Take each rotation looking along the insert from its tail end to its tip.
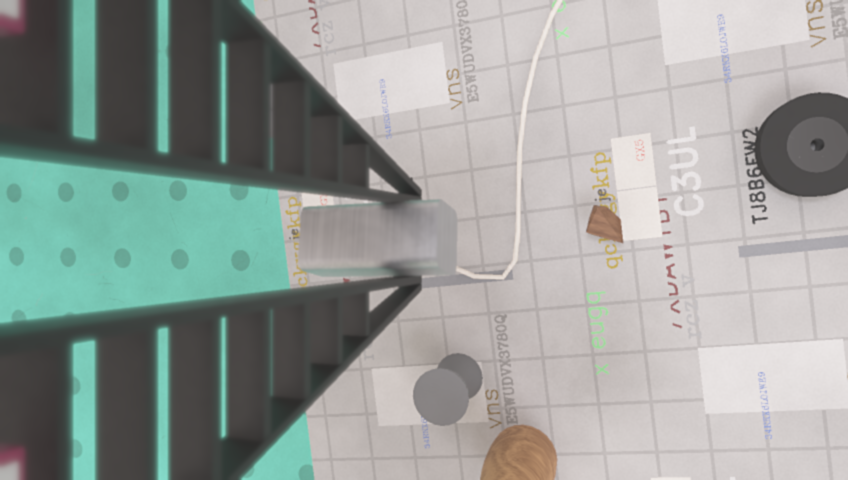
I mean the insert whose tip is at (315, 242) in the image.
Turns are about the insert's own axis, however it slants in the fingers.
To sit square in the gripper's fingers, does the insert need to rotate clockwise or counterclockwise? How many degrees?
Counterclockwise, 11 degrees
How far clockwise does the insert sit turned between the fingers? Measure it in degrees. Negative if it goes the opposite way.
+11
